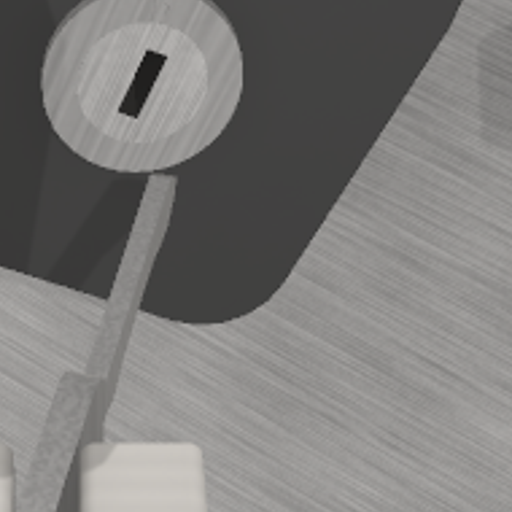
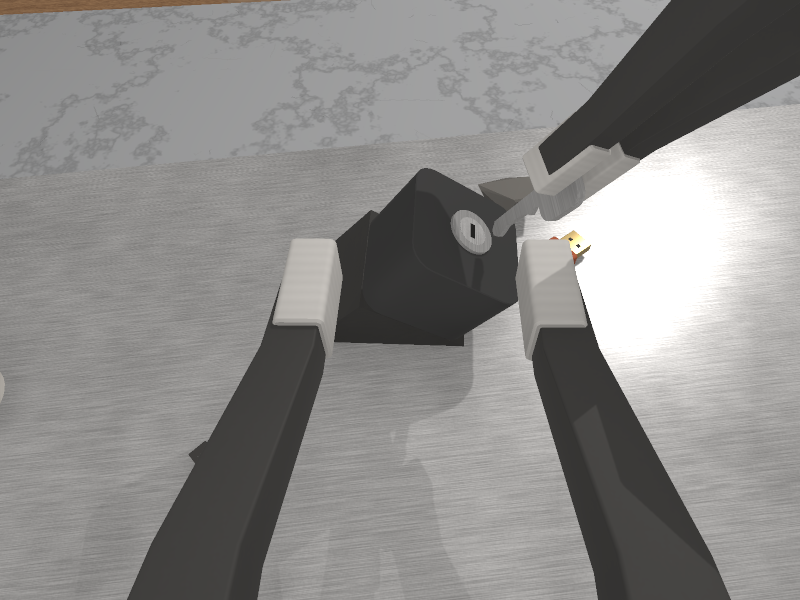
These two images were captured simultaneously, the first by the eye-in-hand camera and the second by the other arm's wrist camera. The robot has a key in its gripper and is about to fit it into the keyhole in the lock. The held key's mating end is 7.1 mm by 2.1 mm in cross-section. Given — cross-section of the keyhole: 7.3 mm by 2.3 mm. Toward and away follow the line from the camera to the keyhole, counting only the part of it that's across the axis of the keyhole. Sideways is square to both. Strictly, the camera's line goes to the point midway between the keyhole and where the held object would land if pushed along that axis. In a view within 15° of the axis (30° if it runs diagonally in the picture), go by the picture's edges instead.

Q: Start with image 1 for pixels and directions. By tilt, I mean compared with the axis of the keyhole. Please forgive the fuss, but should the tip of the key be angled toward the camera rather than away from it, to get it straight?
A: No

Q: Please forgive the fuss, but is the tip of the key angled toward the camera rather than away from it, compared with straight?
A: Yes

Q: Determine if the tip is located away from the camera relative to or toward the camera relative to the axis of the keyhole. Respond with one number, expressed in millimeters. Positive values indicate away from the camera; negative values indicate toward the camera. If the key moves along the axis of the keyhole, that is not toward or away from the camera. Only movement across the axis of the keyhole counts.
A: 6

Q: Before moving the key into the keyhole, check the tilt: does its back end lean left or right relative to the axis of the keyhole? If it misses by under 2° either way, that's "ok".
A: Left

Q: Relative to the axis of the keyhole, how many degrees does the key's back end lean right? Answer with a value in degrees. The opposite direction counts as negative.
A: -17

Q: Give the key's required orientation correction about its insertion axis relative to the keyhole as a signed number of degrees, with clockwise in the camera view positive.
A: 22°

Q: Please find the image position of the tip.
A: (165, 183)

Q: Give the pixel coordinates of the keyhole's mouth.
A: (142, 84)

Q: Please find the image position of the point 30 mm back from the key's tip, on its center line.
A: (90, 415)

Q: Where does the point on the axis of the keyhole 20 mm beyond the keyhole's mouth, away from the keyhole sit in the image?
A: (152, 201)

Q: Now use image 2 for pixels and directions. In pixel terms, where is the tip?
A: (495, 232)

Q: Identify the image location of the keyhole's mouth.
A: (472, 231)

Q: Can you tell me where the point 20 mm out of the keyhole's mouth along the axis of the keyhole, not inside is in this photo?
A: (506, 203)

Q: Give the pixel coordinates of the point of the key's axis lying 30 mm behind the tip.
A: (538, 199)

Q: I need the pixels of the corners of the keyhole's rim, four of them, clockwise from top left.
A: (470, 223), (474, 225), (475, 239), (470, 236)

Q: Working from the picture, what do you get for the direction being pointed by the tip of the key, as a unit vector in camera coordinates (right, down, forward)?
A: [-0.35, 0.25, 0.90]

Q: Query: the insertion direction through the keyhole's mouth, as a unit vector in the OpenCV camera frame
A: [-0.55, 0.42, 0.72]

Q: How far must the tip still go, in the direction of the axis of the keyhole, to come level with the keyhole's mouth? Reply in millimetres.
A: 9 mm

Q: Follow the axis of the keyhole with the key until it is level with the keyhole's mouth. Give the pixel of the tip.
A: (480, 243)

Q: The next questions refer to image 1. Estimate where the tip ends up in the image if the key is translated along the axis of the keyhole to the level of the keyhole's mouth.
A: (160, 134)

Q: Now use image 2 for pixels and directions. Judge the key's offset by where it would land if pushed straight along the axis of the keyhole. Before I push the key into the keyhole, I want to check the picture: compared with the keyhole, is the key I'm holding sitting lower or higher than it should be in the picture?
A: lower
